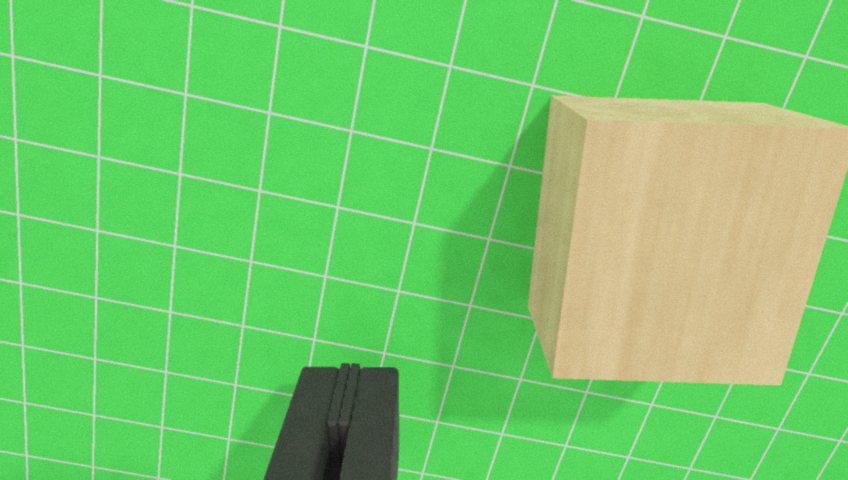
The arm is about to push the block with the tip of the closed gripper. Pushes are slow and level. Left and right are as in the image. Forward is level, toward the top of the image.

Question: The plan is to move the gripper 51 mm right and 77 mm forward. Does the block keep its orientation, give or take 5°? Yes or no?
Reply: No
